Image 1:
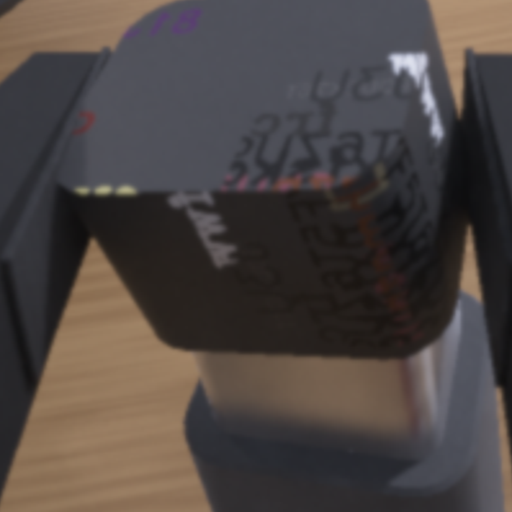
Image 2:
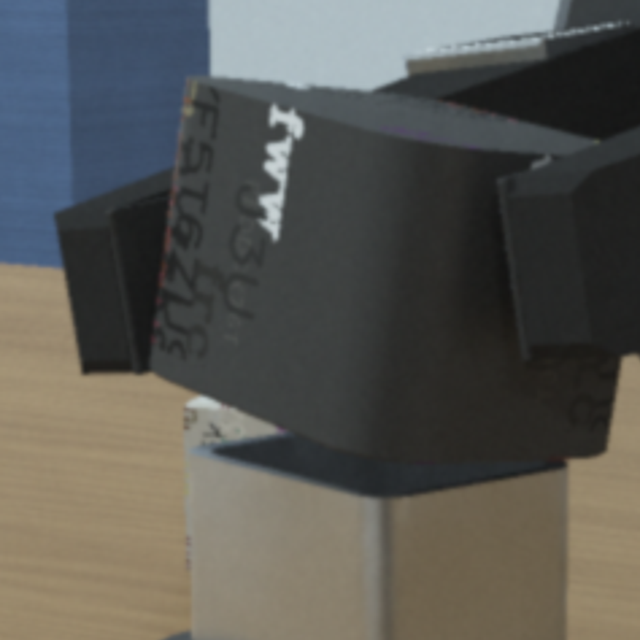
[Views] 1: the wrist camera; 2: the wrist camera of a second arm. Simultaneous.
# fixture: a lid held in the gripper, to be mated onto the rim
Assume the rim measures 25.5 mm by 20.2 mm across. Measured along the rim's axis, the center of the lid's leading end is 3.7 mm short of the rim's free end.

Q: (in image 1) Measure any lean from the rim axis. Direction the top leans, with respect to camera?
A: Toward the camera.
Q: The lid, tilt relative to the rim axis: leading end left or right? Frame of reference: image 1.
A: Right
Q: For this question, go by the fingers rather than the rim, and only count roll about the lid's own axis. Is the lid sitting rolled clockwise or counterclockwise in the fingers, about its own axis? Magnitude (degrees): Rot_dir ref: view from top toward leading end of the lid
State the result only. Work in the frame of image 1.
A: Clockwise, 12°
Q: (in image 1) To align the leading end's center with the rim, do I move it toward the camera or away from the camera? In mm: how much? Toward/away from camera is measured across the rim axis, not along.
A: 0.0 mm
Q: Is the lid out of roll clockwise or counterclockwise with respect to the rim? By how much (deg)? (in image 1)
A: 0°
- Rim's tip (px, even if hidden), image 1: (320, 268)
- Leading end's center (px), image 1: (315, 242)
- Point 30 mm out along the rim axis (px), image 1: (271, 27)
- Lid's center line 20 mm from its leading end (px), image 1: (253, 99)
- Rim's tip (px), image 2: (377, 457)
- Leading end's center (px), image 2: (377, 410)
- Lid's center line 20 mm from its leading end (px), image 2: (415, 152)
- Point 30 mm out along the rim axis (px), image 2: (374, 64)
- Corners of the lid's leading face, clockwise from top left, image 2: (118, 362), (379, 362), (639, 458), (373, 468)
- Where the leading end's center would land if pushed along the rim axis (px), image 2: (377, 457)
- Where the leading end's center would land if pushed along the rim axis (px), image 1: (320, 268)
